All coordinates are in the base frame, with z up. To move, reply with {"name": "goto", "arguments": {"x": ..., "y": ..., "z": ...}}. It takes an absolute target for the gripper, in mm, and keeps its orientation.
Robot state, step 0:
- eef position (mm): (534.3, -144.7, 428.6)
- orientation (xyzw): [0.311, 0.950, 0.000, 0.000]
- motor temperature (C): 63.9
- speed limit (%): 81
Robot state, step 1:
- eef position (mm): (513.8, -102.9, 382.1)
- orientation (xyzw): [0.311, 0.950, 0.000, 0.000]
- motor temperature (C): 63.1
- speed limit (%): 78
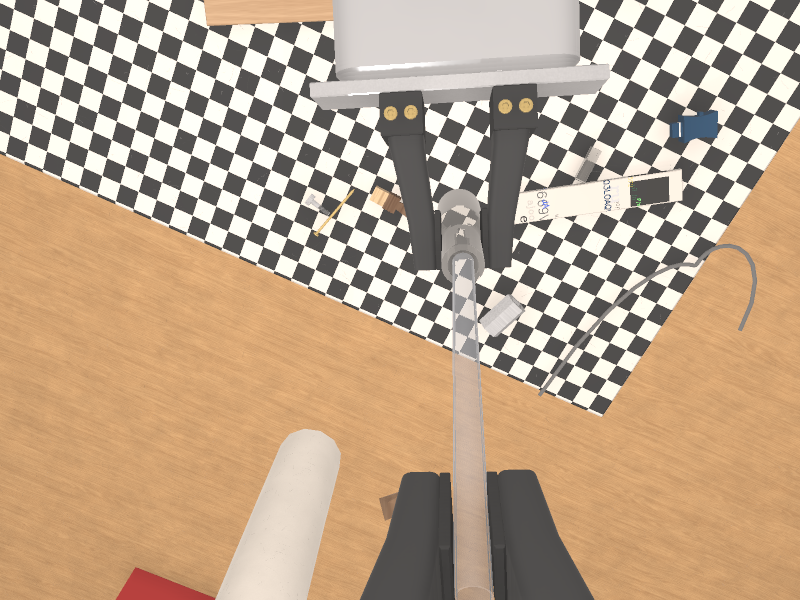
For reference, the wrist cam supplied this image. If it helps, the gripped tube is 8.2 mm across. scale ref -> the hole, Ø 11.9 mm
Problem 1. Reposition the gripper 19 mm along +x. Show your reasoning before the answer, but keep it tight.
Now at (513.8, -102.9, 382.1)
Move by (19.0, 0.0, 0.0)
x: 513.8 + 19.0 = 532.8
y: -102.9 + 0.0 = -102.9
z: 382.1 + 0.0 = 382.1
=> {"name": "goto", "arguments": {"x": 532.8, "y": -102.9, "z": 382.1}}
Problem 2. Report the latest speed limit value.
78%
